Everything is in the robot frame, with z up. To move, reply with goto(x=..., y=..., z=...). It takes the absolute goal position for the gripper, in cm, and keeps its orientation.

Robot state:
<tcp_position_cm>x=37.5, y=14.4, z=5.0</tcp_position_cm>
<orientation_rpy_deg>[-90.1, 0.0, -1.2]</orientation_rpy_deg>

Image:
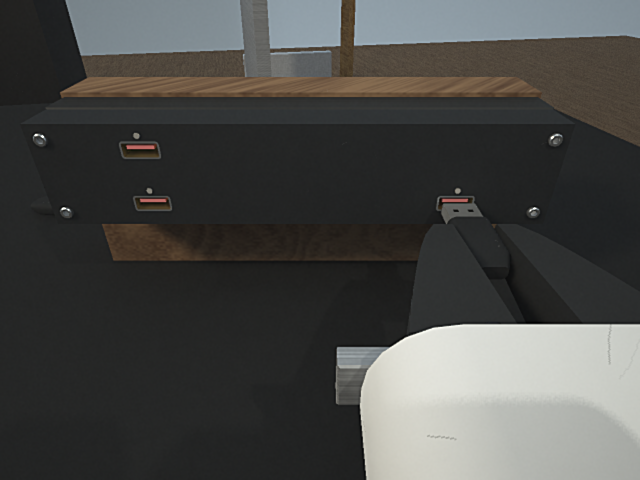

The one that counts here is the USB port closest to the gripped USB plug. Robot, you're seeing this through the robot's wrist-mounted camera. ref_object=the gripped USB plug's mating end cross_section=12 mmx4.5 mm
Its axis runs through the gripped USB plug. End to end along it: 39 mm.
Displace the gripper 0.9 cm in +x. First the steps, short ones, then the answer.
Now at x=37.5, y=14.4, z=5.0
Move by x=0.9, y=0.0, z=0.0
x: 37.5 + 0.9 = 38.4
y: 14.4 + 0.0 = 14.4
z: 5.0 + 0.0 = 5.0
Answer: goto(x=38.4, y=14.4, z=5.0)
